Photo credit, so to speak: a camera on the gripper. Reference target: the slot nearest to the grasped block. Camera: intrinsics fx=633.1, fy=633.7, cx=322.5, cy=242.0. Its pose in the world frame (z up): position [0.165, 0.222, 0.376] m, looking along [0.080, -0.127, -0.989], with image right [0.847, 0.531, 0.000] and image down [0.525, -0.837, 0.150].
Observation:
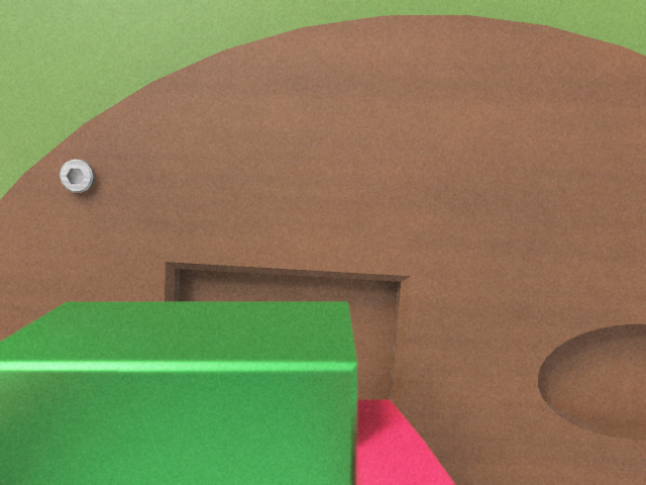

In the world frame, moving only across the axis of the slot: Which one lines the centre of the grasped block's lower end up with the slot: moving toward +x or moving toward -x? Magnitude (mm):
10 mm +x
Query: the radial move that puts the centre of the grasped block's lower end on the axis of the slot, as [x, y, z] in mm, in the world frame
[10.4, 4.0, 0.0]
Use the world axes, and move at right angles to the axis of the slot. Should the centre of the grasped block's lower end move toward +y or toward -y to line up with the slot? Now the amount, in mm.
4 mm +y
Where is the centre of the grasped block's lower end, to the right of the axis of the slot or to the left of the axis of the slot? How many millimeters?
11 mm left
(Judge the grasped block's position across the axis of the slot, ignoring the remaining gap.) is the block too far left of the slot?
yes
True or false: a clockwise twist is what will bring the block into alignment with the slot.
True
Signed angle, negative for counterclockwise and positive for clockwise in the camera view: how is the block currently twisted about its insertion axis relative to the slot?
-3°
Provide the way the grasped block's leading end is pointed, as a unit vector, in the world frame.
[0.00, 0.00, -1.00]
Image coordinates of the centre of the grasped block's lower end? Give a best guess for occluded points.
(210, 403)
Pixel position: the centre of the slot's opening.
(283, 362)
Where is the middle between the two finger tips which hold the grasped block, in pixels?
(196, 433)
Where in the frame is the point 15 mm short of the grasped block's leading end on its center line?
(193, 443)
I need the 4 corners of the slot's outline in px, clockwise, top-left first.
(173, 270), (401, 283), (388, 450), (169, 438)
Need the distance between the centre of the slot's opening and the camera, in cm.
14.1 cm
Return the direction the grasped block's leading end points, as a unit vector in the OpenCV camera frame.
[0.00, -0.15, 0.99]
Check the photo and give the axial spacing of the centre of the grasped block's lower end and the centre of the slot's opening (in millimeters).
27
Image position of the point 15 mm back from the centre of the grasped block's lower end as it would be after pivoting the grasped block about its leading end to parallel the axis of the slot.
(193, 443)
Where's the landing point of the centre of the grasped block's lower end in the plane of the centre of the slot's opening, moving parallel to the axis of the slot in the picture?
(233, 352)
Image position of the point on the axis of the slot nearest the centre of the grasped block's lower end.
(273, 415)
